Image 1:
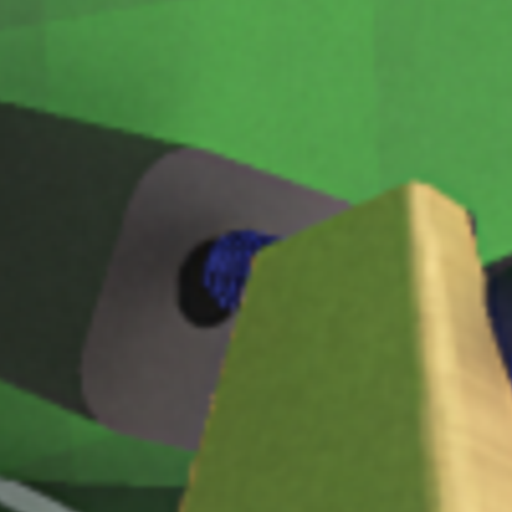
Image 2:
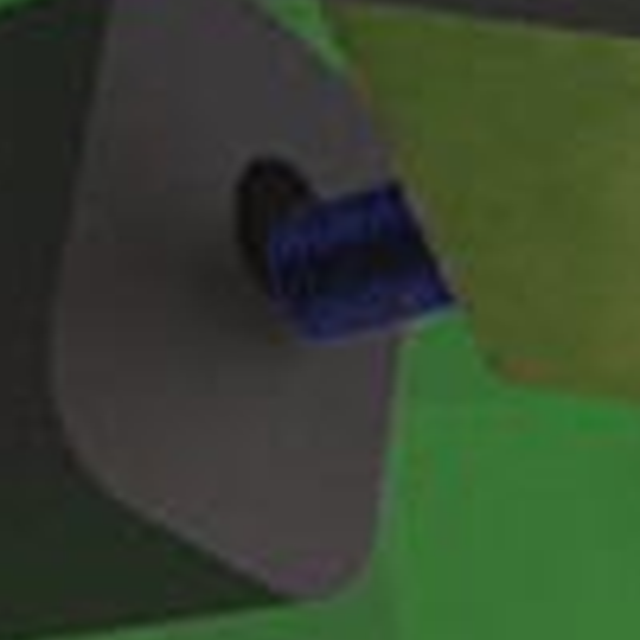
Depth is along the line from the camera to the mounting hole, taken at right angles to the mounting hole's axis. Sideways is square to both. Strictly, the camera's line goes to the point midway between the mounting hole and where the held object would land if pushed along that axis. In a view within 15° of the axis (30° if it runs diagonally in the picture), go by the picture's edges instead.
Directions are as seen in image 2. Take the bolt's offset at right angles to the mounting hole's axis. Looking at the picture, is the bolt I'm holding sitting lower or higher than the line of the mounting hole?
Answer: lower
